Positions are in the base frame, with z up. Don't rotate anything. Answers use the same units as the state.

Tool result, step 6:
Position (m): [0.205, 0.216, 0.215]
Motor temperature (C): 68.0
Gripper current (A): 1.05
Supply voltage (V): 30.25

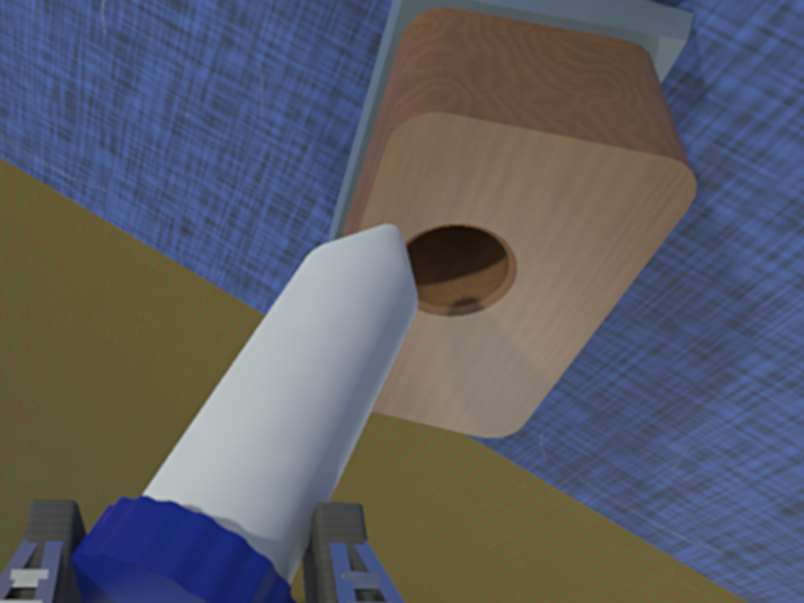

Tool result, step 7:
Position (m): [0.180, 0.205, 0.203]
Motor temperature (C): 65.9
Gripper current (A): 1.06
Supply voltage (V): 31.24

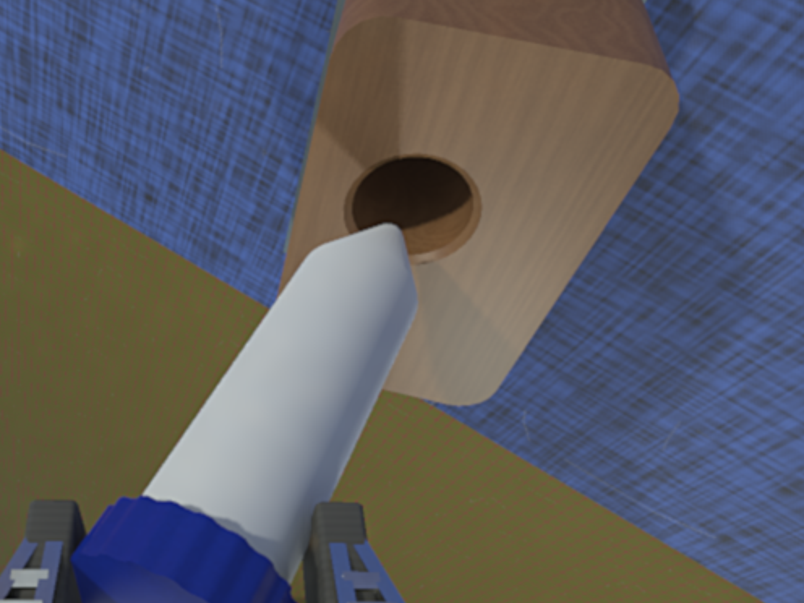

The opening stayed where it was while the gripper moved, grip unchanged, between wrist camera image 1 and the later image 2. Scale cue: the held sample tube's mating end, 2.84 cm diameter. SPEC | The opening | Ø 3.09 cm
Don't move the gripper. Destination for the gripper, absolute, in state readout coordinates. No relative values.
[0.180, 0.205, 0.203]
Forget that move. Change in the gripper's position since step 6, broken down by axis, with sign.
[-0.025, -0.011, -0.012]
